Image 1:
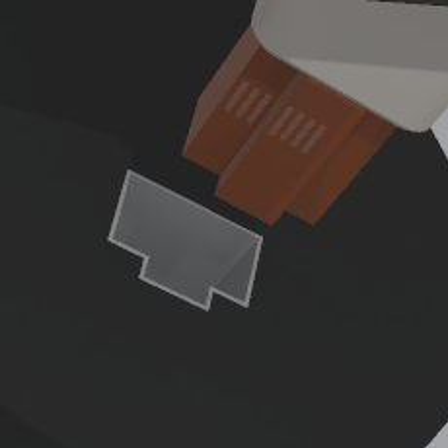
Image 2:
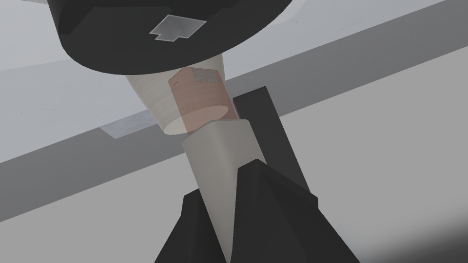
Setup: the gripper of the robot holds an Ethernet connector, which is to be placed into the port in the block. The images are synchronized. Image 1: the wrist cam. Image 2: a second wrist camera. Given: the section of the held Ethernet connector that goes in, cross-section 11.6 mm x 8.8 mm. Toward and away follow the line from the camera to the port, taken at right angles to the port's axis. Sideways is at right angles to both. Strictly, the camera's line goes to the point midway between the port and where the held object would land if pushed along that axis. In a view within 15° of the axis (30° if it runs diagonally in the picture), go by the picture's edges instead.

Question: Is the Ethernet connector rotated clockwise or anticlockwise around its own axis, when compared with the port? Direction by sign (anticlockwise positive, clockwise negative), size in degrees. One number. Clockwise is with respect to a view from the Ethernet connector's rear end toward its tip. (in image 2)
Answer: -2.1
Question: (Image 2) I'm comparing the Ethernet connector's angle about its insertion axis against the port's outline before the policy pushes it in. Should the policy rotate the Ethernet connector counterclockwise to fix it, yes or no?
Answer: Yes.
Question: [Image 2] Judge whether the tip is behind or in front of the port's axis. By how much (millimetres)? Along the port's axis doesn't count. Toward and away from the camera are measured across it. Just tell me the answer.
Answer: 1 mm behind
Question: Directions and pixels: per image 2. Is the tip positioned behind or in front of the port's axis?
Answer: behind
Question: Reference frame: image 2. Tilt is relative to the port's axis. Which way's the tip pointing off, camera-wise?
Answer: Away from the camera.
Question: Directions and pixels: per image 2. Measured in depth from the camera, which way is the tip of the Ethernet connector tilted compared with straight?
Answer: Away from the camera
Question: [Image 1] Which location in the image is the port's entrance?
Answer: (187, 238)
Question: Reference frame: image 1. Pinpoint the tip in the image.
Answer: (255, 163)
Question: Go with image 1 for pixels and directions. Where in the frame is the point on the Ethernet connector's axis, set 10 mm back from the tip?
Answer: (315, 85)
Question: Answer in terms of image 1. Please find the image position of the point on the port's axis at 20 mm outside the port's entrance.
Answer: (301, 102)
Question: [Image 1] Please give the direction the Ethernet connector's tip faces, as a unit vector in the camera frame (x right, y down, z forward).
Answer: [-0.55, 0.43, 0.72]
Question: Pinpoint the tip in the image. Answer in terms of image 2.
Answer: (193, 74)
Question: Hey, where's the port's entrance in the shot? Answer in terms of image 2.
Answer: (178, 27)
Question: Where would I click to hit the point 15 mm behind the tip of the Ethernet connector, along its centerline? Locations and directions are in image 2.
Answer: (214, 129)
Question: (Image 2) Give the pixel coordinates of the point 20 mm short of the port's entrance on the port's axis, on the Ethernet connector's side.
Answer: (206, 98)
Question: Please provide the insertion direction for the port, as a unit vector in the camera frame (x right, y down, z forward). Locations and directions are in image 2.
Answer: [-0.36, -0.91, 0.20]
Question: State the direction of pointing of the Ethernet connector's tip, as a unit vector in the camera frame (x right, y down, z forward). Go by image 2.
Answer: [-0.37, -0.90, 0.24]
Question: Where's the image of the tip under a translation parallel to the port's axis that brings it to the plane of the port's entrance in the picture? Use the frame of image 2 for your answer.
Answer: (175, 29)
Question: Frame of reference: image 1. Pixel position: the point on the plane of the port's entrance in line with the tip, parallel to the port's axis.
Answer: (184, 248)
